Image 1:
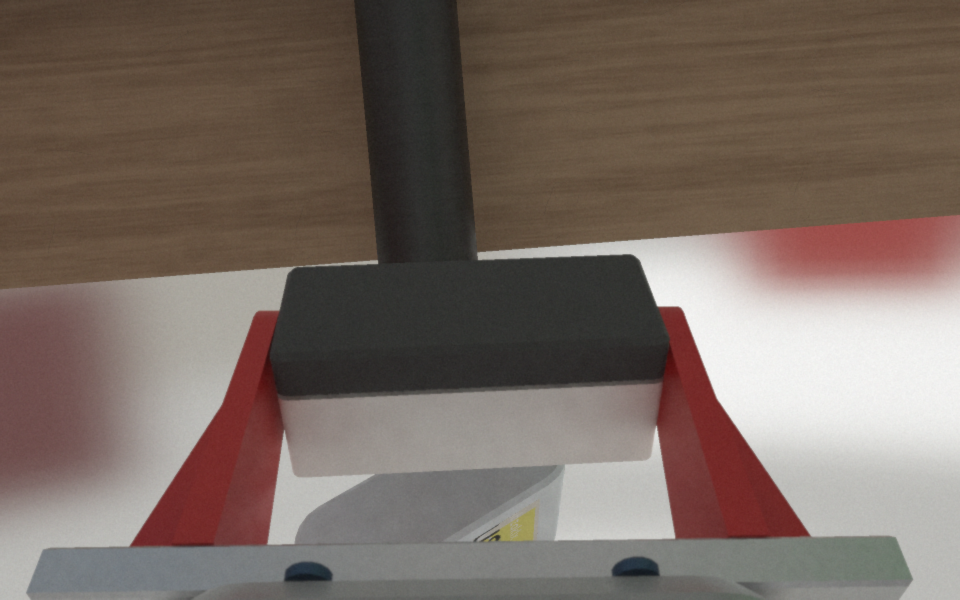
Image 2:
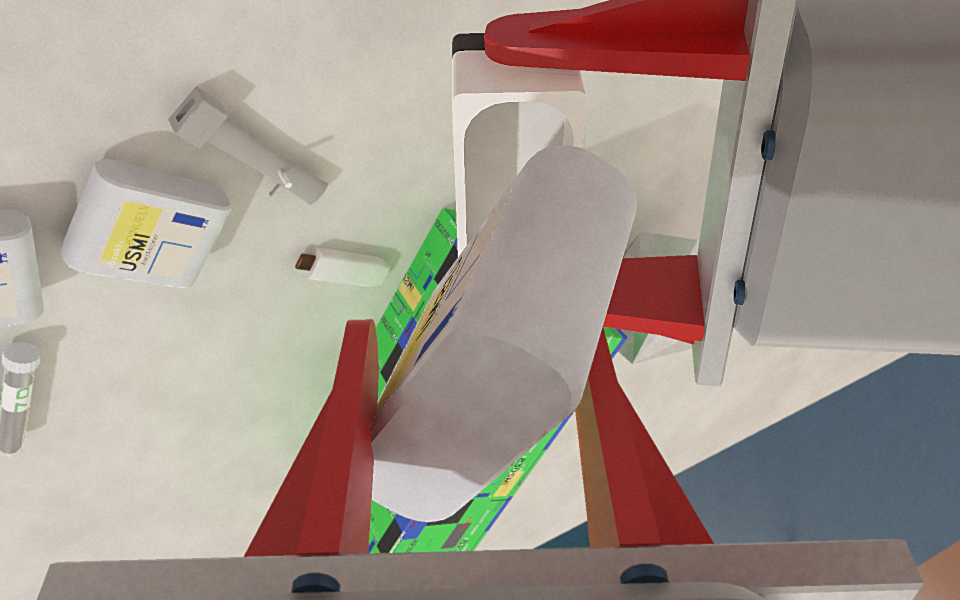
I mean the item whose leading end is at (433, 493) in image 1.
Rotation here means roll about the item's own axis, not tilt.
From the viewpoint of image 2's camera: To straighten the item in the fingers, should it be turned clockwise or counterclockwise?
Counterclockwise
